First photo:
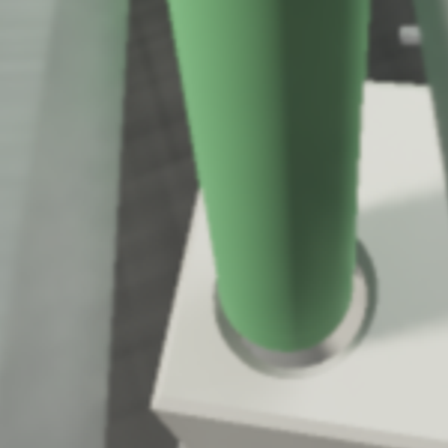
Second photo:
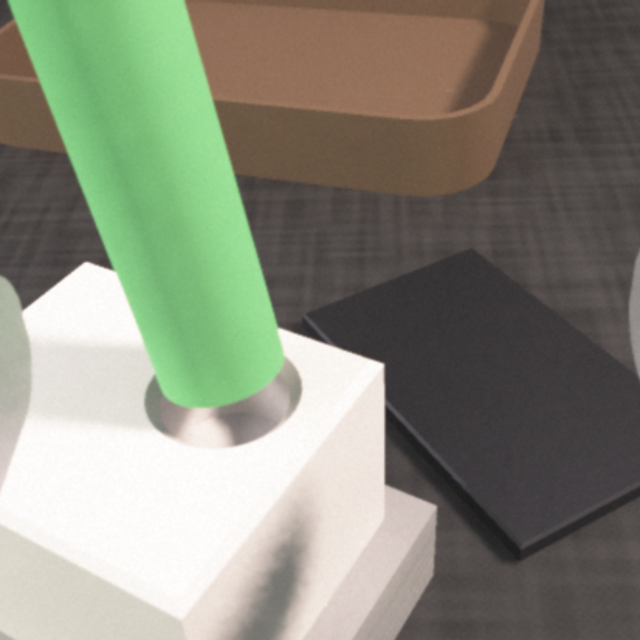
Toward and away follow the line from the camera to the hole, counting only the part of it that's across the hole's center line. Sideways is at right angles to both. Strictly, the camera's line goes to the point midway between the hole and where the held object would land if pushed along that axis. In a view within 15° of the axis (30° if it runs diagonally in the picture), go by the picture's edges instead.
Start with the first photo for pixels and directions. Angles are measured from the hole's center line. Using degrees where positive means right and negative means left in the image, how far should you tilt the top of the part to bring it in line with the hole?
-8°
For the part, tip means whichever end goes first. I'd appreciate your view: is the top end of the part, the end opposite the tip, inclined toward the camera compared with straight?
Yes
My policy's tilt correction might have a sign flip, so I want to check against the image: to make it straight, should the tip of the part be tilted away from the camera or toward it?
The tip should be tilted toward the camera.
